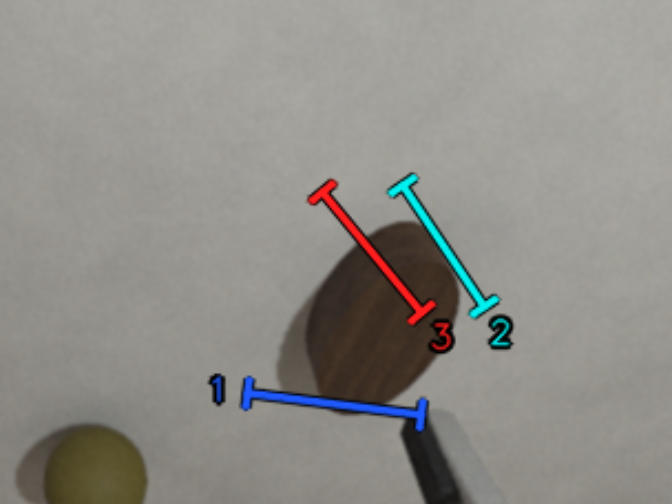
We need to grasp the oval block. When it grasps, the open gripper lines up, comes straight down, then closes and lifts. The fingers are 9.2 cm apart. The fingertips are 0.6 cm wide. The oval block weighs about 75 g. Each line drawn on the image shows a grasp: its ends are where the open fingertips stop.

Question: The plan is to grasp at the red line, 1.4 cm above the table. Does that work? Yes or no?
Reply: No
